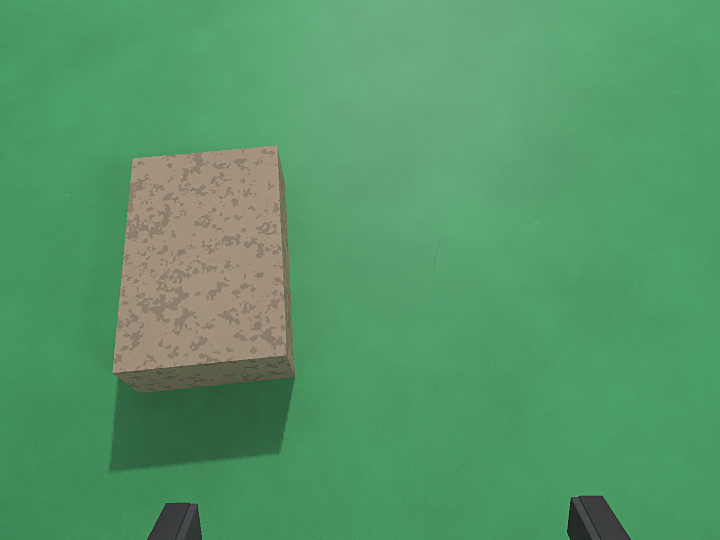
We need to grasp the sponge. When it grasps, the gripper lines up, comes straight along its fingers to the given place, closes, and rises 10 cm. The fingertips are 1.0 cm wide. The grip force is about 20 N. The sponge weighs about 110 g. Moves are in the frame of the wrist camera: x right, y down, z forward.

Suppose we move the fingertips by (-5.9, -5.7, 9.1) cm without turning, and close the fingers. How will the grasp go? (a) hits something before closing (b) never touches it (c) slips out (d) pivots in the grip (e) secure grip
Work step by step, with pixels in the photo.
Open fingertips: (110, 271) and (329, 267)
Their height above the table: 1.8 cm
Way in: clear.
The fingers overlap it by 1.6 cm from their tips.
Width at the pads: 6.0 cm
Once gripped, the pads press on it about 5° from head-on.
Weight: about 110 g
Center of mass: (211, 263)
The pads can hold that.
Answer: e

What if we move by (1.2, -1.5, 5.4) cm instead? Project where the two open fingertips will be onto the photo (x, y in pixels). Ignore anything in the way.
(284, 402) and (546, 397)

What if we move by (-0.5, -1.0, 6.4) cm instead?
(237, 410) and (486, 406)

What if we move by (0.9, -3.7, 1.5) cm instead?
(250, 350) and (581, 343)

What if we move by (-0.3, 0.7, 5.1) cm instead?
(235, 474) and (501, 469)

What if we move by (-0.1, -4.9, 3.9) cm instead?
(233, 296) and (519, 291)
